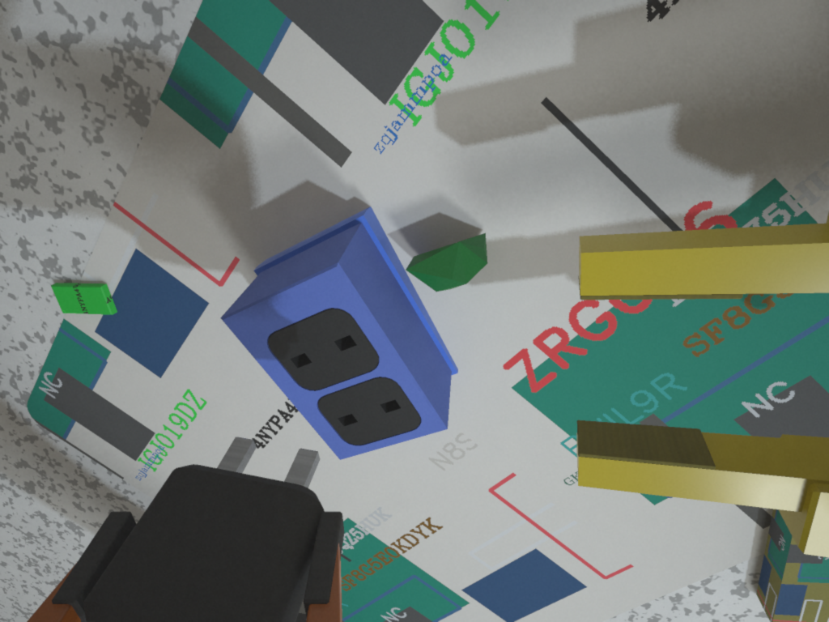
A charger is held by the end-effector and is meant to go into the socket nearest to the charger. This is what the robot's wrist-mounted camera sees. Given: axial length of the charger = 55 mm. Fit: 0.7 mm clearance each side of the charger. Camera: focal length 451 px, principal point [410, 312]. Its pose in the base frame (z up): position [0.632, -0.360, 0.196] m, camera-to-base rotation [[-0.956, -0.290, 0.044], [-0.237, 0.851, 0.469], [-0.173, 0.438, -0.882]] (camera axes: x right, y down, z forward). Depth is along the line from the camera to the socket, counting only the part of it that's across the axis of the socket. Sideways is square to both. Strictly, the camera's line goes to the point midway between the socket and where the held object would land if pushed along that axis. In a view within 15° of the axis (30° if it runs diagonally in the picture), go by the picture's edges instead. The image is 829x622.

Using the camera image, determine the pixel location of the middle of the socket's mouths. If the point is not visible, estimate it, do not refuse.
[322, 352]
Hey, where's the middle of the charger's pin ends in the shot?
[278, 446]
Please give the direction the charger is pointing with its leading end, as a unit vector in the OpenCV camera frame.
[0.21, -0.63, 0.75]
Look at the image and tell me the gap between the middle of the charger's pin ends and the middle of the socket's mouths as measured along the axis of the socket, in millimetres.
45.5
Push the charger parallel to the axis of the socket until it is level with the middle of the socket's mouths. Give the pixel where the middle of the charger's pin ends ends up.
[319, 359]
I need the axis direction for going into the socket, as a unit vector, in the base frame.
[0.07, -0.08, -0.99]
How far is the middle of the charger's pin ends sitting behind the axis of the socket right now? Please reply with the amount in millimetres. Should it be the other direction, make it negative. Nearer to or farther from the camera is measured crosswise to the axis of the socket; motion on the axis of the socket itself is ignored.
4.1
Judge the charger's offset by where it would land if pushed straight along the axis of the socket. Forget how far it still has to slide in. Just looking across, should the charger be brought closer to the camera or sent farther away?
closer
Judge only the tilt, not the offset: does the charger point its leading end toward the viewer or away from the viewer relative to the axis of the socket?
Toward
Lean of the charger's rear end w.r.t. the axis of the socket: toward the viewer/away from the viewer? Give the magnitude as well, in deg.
9° away
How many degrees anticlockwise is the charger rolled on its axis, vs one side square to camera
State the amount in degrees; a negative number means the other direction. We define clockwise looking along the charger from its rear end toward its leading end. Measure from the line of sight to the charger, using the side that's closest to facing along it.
27
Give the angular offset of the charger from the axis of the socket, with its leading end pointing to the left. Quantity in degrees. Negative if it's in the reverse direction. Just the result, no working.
-1
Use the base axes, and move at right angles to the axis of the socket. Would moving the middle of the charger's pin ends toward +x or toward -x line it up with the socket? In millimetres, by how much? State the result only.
0.9 mm -x
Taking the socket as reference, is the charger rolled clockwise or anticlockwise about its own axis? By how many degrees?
28° clockwise
